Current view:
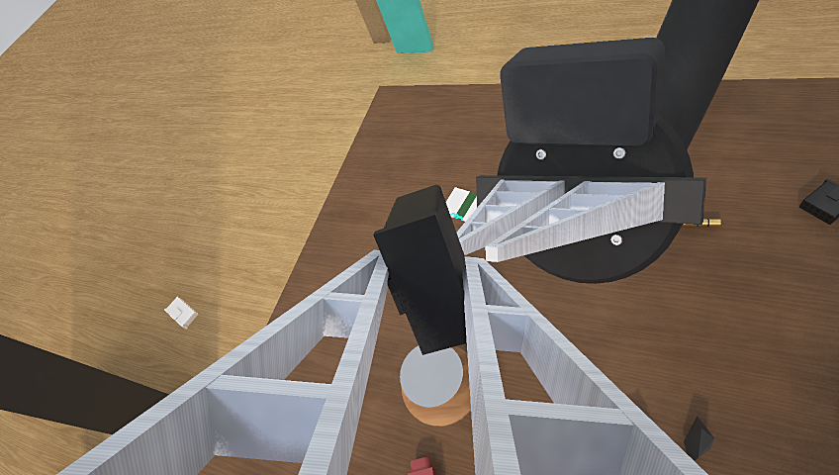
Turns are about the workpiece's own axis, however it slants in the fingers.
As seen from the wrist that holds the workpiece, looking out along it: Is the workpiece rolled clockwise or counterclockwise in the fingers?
counterclockwise
